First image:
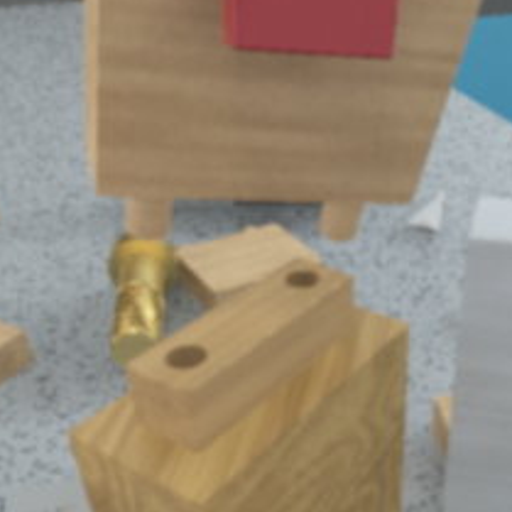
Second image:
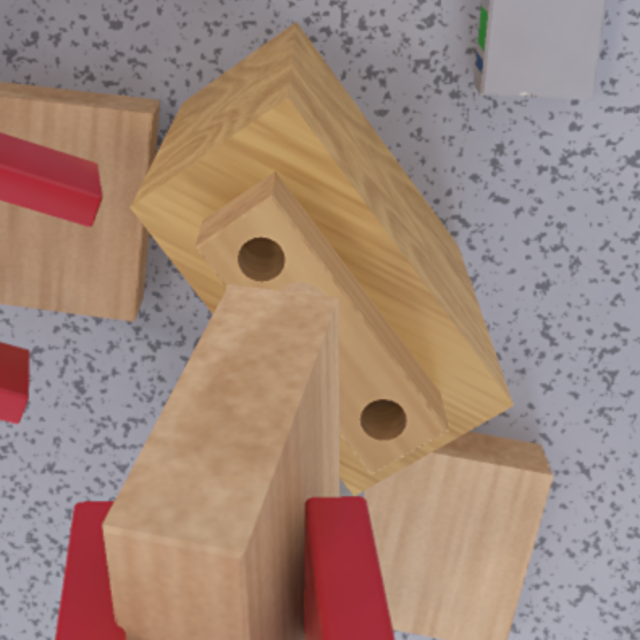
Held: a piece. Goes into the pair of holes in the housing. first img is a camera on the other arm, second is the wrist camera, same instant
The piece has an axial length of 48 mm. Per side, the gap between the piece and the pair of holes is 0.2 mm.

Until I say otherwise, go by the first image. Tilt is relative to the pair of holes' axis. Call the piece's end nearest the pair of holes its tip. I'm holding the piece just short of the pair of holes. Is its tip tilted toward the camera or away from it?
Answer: Away from the camera.
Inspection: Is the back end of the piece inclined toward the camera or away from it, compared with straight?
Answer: The back end is inclined 10° toward the camera.
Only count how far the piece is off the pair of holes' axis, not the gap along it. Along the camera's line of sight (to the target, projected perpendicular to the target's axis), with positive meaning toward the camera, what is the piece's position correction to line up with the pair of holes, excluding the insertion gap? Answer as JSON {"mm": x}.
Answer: {"mm": -2.0}
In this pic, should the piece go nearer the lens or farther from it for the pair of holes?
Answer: Farther
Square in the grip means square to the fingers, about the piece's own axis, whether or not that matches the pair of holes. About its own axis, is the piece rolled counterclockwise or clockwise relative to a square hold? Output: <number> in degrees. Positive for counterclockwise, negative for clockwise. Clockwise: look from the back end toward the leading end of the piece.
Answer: +2
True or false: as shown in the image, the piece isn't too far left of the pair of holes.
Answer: True
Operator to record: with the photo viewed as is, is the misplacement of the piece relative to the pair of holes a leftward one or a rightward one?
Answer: Rightward
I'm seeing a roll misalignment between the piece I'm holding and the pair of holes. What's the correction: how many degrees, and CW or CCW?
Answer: 35° CCW
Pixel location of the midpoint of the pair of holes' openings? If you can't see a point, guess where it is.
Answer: [248, 314]
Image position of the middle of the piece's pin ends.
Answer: [247, 232]
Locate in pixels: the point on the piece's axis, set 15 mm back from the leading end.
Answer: [262, 141]
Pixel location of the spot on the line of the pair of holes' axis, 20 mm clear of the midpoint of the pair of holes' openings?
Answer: [236, 200]
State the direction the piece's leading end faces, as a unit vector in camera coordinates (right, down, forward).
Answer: [-0.25, 0.68, 0.69]
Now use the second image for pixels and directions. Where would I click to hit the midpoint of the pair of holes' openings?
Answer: [323, 340]
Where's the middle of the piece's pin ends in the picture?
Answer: [306, 398]
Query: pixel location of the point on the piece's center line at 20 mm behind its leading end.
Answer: [266, 509]
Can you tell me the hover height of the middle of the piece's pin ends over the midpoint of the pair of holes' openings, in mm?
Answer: 15.7
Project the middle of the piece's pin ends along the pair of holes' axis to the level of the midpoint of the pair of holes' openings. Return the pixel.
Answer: [307, 345]
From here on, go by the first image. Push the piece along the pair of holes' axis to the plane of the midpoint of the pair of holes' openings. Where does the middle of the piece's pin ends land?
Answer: [255, 320]
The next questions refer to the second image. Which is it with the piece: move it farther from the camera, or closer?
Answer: Move it closer to the camera, 0.7 mm.
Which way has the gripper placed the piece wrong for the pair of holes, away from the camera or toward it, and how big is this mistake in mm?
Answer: Away from the camera, 0.7 mm.
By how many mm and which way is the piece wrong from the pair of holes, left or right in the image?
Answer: 2.2 mm left
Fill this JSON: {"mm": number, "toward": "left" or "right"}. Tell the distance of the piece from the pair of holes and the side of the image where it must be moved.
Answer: {"mm": 2.2, "toward": "right"}
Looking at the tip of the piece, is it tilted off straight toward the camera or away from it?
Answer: Toward
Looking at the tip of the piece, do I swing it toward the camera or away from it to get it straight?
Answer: Away
